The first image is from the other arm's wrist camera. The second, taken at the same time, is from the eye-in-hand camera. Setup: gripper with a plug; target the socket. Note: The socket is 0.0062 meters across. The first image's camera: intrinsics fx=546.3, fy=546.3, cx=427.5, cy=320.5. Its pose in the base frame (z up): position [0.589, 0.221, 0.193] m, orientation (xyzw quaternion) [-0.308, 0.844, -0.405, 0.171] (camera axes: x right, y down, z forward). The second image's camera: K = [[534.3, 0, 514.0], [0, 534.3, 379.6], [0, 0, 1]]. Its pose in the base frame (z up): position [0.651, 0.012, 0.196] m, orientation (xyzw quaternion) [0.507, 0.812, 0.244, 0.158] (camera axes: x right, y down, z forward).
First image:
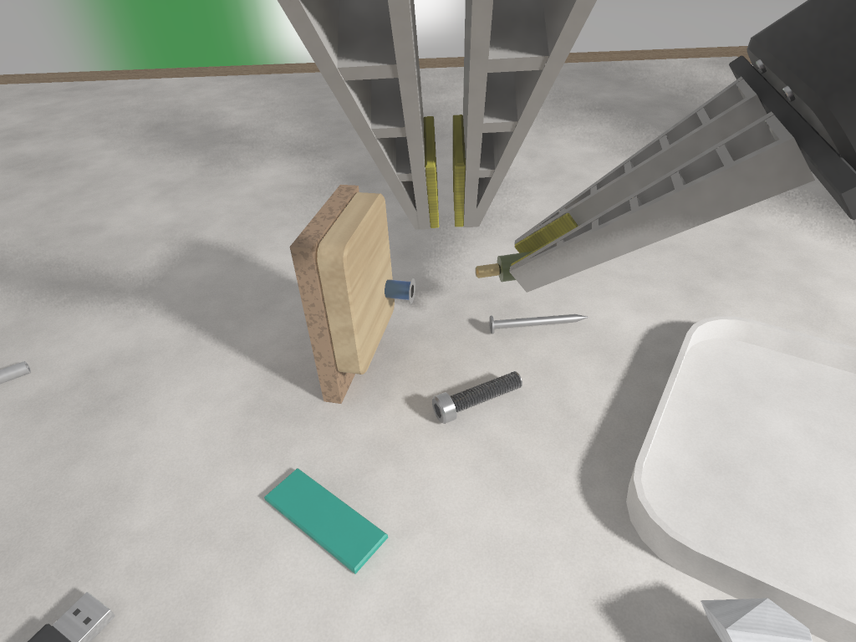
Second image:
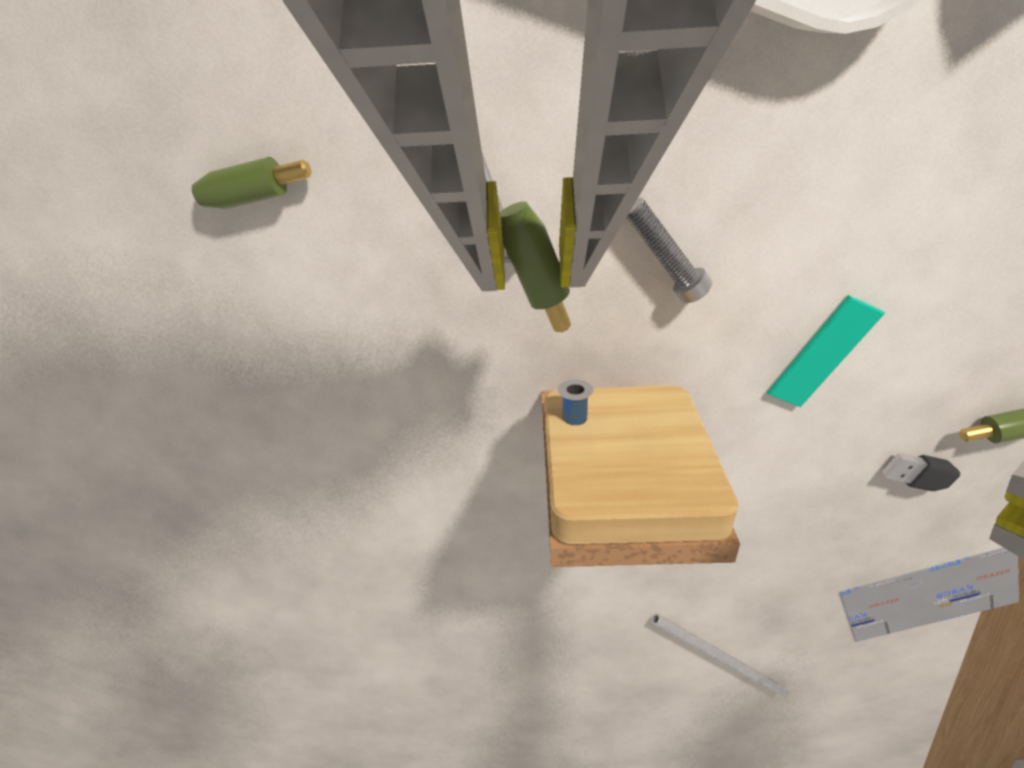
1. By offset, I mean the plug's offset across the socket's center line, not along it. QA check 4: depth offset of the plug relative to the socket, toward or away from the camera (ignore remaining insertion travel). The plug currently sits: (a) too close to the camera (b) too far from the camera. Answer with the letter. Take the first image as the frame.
a
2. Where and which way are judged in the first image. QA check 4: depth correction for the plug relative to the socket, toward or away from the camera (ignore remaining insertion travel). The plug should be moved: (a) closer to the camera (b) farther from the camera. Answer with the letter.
b
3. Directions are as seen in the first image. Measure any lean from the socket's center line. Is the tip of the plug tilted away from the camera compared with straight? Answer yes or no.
no
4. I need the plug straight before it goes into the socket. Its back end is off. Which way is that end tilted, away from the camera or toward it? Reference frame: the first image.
Away from the camera.
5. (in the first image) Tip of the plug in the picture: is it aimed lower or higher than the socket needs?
lower
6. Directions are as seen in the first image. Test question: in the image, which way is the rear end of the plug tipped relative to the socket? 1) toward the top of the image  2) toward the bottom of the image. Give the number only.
1
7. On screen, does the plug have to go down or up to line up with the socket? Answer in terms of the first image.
Down
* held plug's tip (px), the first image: (475, 272)
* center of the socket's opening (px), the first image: (412, 291)
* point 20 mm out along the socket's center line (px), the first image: (454, 295)
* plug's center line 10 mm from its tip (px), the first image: (497, 269)
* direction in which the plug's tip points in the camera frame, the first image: [-0.99, 0.14, -0.05]
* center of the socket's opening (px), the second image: (575, 389)
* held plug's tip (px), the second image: (563, 328)
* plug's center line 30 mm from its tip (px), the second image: (524, 236)
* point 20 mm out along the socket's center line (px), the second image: (576, 337)
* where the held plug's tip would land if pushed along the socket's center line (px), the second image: (563, 408)
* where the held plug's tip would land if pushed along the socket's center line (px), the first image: (413, 267)
